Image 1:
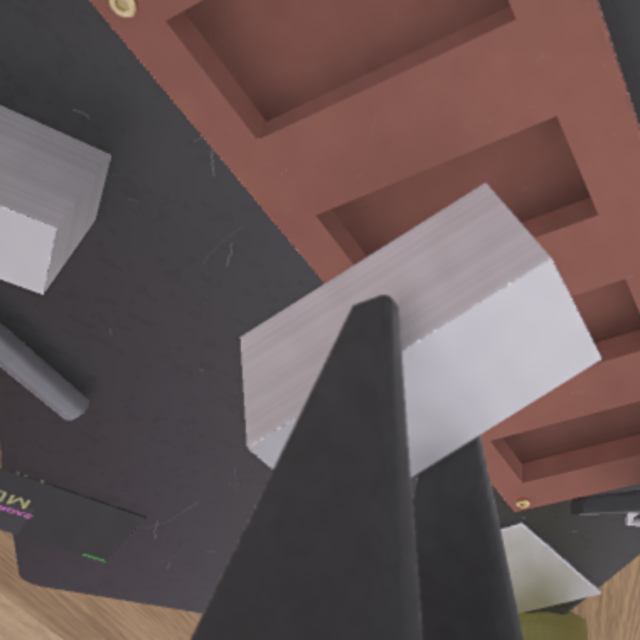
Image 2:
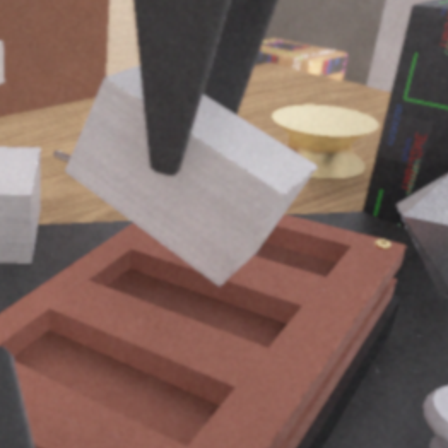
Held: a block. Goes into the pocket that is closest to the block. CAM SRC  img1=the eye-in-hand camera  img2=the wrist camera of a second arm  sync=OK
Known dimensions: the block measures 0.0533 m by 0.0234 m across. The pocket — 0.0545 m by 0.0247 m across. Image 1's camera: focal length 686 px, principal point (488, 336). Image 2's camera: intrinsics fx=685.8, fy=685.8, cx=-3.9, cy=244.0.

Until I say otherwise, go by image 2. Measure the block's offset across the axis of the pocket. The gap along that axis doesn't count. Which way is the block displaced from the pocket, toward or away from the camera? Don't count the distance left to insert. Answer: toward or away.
away
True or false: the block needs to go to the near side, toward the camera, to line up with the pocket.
True
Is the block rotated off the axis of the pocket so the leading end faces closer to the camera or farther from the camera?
Farther
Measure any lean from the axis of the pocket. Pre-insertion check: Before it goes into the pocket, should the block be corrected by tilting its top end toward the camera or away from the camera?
Its top end should be tilted 8° away from the camera.
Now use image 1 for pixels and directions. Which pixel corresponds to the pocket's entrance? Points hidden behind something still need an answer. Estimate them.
(456, 215)
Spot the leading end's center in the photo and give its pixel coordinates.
(394, 303)
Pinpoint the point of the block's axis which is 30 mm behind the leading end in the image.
(434, 397)
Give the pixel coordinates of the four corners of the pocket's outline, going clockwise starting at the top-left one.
(315, 215), (556, 115), (598, 215), (376, 294)
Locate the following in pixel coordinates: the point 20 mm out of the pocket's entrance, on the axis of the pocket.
(452, 276)
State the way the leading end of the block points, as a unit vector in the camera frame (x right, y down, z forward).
[-0.32, -0.54, 0.78]
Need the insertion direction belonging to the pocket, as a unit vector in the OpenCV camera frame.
[0.01, -0.71, 0.70]
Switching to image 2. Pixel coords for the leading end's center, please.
(158, 212)
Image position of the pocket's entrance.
(191, 292)
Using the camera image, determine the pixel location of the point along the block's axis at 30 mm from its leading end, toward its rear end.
(208, 124)
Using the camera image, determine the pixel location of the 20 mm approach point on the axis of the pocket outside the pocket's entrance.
(198, 230)
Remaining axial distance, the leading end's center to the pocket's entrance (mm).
22 mm
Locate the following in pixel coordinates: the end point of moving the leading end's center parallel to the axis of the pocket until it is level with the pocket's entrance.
(153, 278)
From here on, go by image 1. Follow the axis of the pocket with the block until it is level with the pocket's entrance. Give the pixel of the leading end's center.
(405, 234)
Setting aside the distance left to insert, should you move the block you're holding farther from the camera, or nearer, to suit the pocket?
Nearer
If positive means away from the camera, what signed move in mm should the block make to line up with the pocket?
-7 mm
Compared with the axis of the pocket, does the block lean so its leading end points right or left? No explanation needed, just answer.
Left
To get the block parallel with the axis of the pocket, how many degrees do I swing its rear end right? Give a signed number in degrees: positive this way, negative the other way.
-17
